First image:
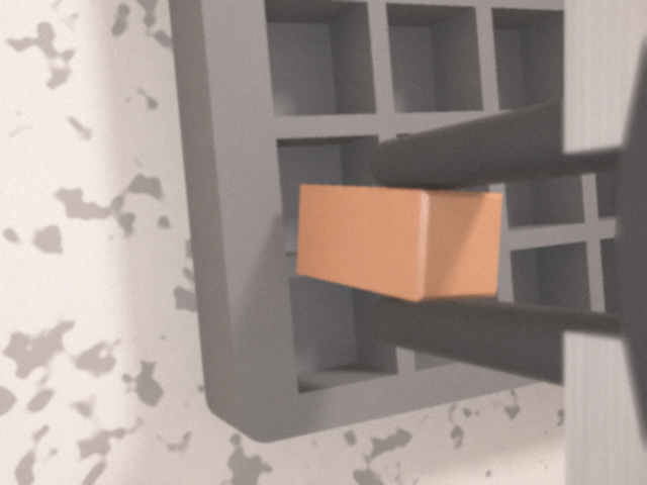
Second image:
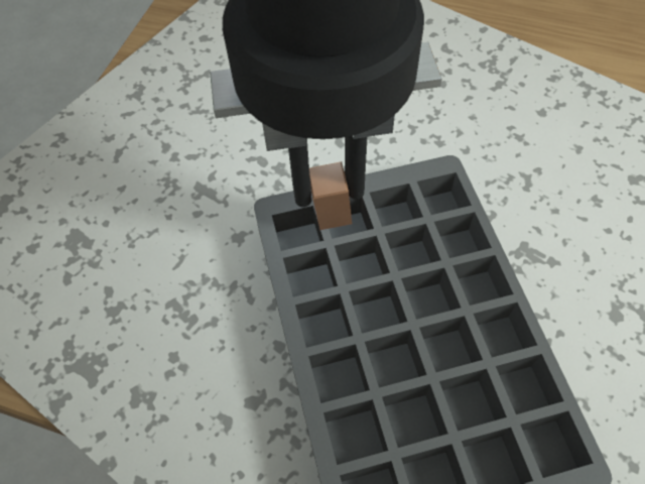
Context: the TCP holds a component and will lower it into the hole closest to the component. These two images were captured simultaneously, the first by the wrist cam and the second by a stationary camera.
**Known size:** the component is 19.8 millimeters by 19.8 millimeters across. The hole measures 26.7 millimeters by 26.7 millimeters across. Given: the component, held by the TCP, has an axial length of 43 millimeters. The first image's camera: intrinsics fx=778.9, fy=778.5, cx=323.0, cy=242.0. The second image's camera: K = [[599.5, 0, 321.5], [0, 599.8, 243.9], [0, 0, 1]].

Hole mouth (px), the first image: x=333, y=193
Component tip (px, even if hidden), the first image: x=333, y=228
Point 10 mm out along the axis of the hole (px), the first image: x=353, y=191
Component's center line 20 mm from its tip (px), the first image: x=386, y=235
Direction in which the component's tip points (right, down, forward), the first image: [-0.54, -0.09, 0.84]
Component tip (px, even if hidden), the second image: x=333, y=213
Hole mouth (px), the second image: x=347, y=216
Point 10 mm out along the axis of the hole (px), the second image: x=347, y=207
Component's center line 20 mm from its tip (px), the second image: x=330, y=198
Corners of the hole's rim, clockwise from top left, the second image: x=320, y=203, x=361, y=194, x=374, y=228, x=331, y=238
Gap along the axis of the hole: 3 mm
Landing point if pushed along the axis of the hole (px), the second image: x=333, y=216
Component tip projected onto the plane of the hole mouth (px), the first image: x=327, y=229
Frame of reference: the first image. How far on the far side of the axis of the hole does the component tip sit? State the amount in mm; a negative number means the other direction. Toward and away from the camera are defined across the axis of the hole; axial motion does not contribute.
-2
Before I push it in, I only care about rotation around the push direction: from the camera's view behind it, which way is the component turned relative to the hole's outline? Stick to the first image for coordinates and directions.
Clockwise
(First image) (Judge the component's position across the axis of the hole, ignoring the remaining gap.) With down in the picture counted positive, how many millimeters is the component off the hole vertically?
8 mm
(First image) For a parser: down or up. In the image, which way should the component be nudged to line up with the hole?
up
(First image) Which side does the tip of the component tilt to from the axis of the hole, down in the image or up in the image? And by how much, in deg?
6° up
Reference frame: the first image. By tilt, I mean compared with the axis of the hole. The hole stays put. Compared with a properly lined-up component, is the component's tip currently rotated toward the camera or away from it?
The tip is rotated 7° toward the camera.
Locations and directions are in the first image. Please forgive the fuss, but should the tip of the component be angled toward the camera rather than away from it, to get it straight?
No
